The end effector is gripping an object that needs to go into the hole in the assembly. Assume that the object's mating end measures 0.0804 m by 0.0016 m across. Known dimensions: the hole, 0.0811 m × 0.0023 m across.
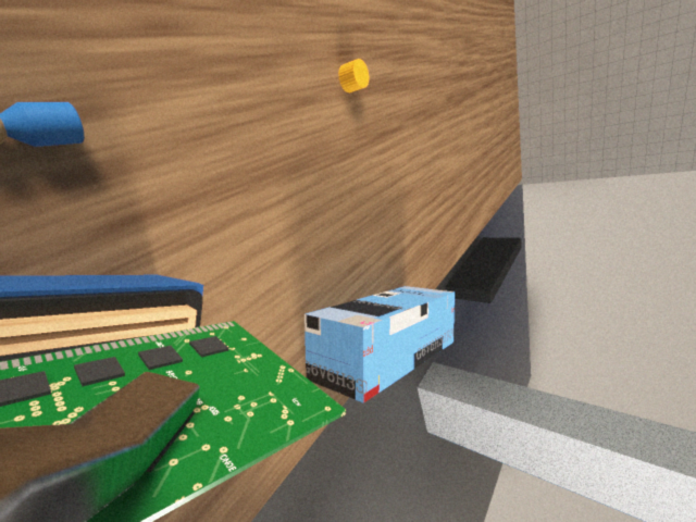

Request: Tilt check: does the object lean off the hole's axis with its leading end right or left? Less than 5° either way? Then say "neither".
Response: neither
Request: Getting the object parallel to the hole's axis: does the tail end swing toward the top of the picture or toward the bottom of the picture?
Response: Up
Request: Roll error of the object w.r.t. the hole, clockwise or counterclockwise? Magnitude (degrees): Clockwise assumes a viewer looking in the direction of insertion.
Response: Counterclockwise, 3°
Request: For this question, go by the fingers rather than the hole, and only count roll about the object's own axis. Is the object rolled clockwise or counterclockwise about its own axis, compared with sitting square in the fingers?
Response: Counterclockwise
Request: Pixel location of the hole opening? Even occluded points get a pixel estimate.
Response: (47, 336)
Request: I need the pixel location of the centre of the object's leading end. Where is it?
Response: (104, 345)
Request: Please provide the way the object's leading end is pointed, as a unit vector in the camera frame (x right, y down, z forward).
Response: [-0.72, -0.30, 0.62]
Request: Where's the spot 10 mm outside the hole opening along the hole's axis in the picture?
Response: (55, 347)
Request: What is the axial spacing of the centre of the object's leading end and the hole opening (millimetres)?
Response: 14.1 mm
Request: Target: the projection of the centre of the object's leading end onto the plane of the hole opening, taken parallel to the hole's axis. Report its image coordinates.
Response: (90, 330)
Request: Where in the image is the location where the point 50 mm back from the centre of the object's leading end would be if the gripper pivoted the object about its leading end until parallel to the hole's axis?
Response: (184, 432)
